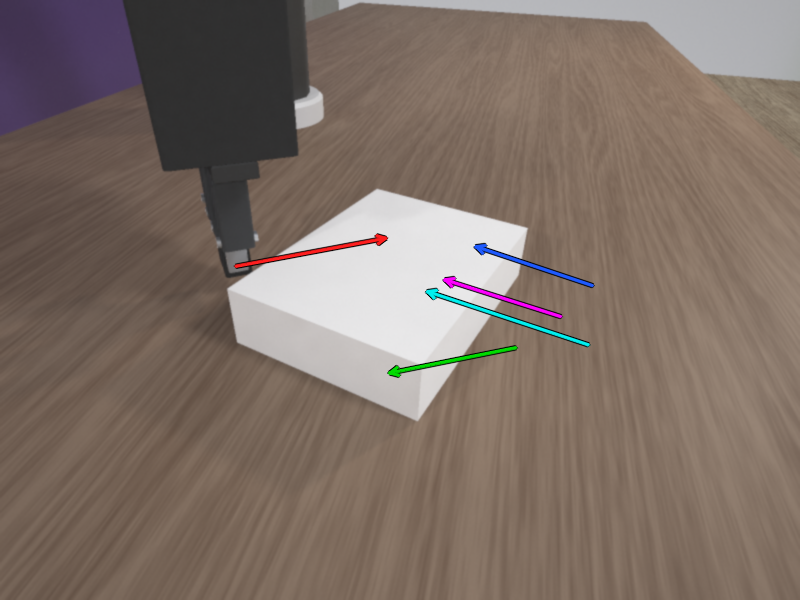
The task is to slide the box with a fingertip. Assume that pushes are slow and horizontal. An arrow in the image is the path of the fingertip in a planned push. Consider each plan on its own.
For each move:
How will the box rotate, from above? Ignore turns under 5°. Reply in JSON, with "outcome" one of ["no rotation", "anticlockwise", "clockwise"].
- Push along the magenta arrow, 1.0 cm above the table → {"outcome": "anticlockwise"}
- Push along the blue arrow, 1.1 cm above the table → {"outcome": "anticlockwise"}
